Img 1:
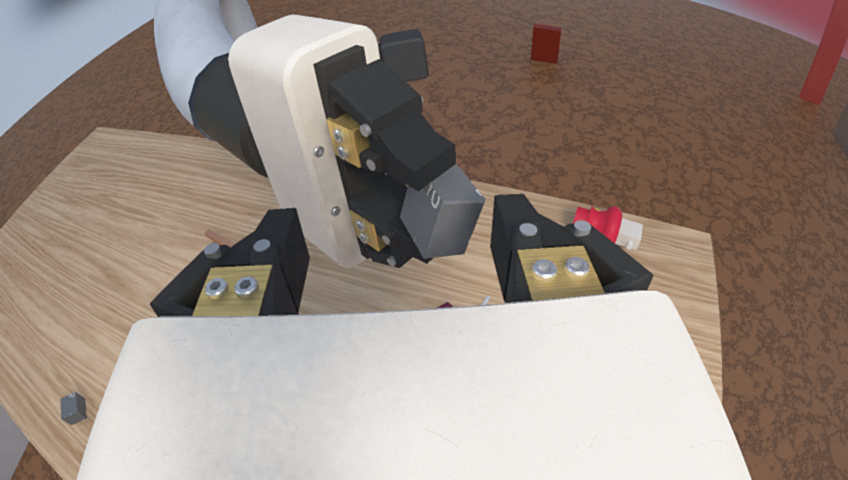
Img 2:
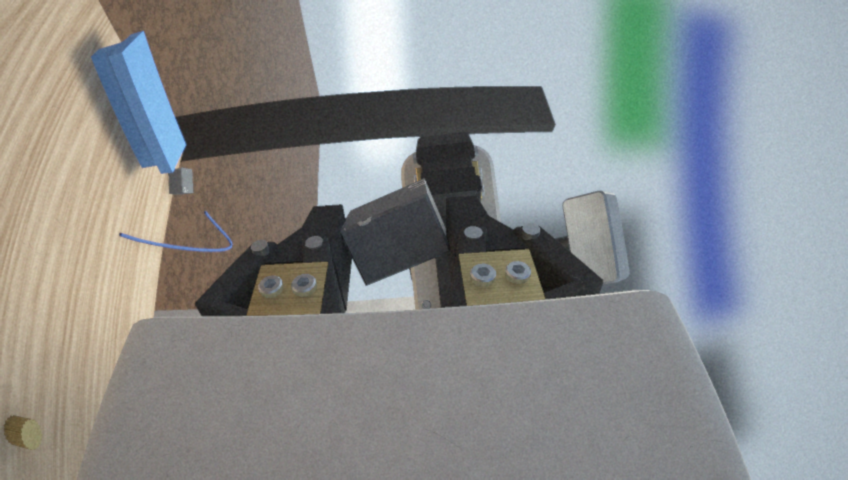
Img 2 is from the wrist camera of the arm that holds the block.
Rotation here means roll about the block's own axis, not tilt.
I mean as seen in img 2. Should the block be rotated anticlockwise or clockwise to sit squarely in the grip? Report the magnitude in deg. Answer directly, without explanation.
Clockwise, 20°
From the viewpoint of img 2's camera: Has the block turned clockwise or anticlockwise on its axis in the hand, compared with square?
Anticlockwise
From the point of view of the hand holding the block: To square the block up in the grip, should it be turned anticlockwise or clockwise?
Clockwise
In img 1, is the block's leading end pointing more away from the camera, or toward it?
Toward
